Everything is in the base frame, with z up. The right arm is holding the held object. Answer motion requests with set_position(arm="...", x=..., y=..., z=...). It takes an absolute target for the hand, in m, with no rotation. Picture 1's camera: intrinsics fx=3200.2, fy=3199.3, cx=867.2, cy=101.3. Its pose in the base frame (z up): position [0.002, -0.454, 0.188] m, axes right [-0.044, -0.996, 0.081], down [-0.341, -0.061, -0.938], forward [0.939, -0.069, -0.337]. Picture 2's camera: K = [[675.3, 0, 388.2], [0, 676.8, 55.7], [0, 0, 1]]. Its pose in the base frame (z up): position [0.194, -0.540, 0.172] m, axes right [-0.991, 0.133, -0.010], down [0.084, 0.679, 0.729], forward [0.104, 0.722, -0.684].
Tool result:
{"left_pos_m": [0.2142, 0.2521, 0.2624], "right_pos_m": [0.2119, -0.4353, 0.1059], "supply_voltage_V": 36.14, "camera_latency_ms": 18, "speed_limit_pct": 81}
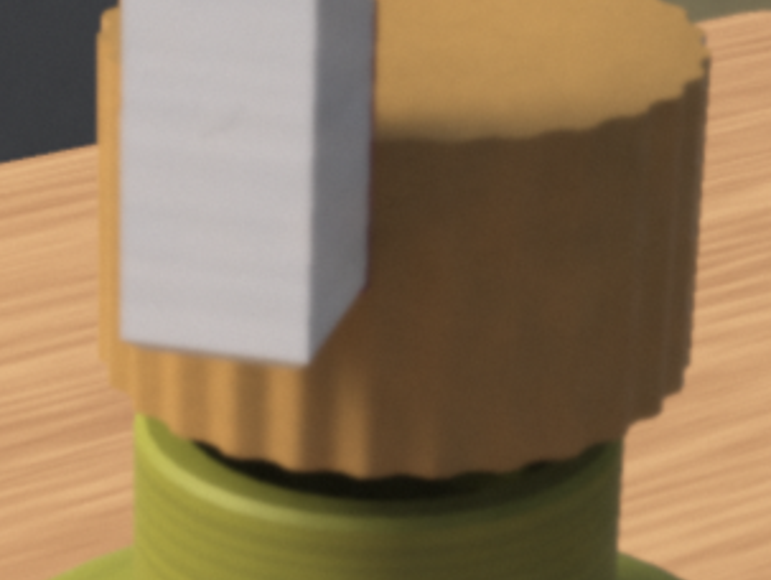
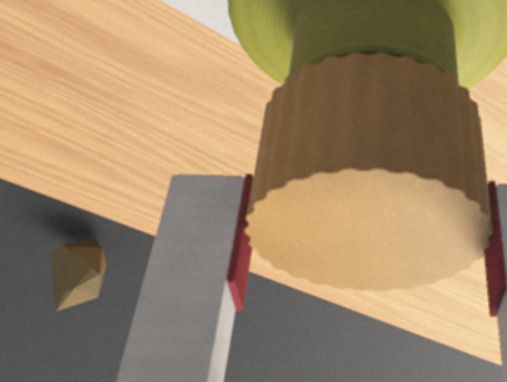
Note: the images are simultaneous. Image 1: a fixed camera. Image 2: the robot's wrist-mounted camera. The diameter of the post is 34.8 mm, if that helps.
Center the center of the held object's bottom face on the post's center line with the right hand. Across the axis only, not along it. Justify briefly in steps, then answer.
Now at [0.2119, -0.4353, 0.1059]
Move by [0.0003, 0.0010, 0.0000]
x: 0.2119 + 0.0003 = 0.2122
y: -0.4353 + 0.0010 = -0.4343
z: 0.1059 + 0.0000 = 0.1059
=> set_position(arm="right", x=0.2122, y=-0.4343, z=0.1059)
